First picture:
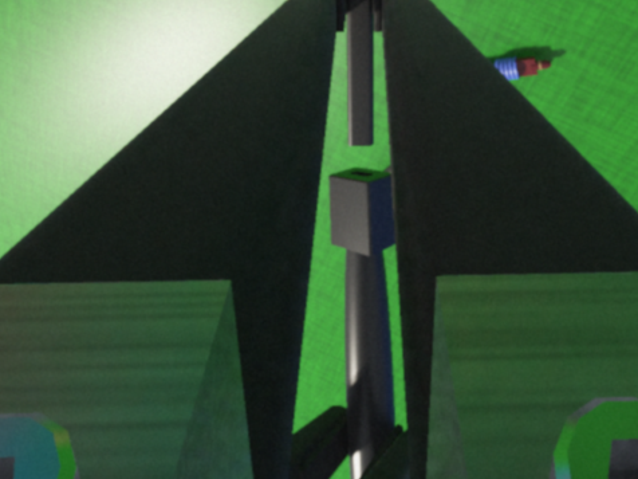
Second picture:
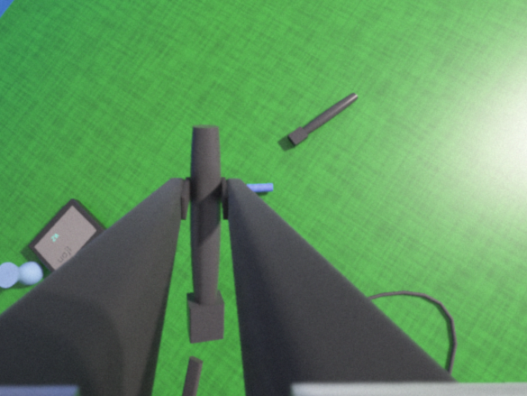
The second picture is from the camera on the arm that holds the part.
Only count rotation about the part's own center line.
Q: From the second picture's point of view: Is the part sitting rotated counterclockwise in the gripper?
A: yes

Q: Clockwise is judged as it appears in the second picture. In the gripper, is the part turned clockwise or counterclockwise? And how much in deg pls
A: counterclockwise, 11°

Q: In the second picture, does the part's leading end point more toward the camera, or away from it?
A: away

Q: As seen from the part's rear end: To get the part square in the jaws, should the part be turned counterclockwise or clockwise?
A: clockwise
